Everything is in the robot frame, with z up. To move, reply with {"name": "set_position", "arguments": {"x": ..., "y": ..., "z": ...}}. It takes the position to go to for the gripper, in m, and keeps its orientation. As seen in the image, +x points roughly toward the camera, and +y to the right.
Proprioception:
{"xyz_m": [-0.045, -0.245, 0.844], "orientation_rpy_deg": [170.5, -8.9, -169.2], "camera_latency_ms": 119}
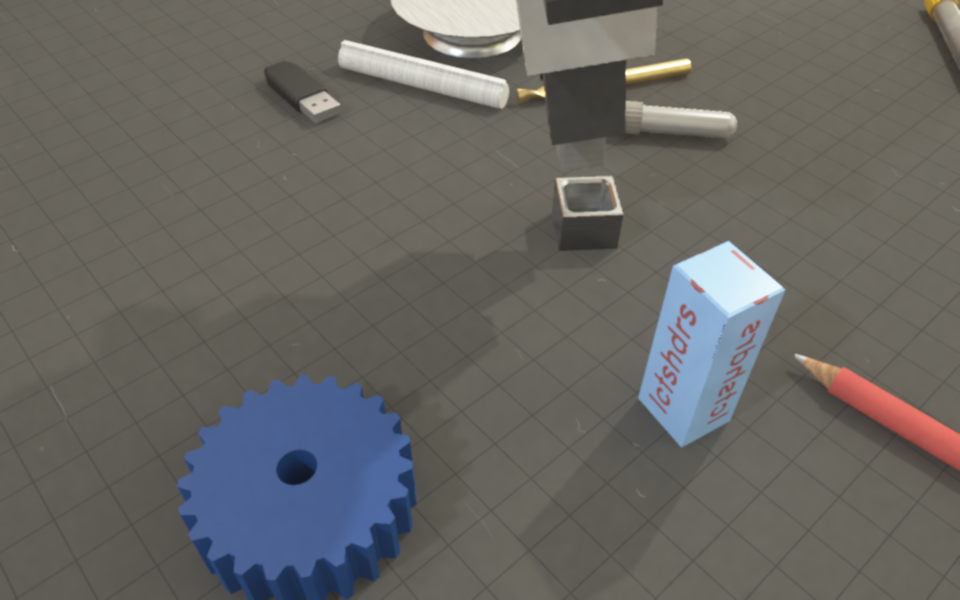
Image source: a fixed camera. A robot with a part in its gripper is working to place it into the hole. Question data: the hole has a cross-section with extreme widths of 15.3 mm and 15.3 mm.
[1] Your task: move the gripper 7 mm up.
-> {"name": "set_position", "arguments": {"x": -0.045, "y": -0.245, "z": 0.851}}
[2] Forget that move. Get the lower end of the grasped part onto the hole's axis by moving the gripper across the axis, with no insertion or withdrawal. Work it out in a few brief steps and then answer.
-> Now at [-0.045, -0.245, 0.844]
Move by [0.000, 0.004, 0.000]
x: -0.045 + 0.000 = -0.045
y: -0.245 + 0.004 = -0.241
z: 0.844 + 0.000 = 0.844
So: {"name": "set_position", "arguments": {"x": -0.045, "y": -0.241, "z": 0.844}}
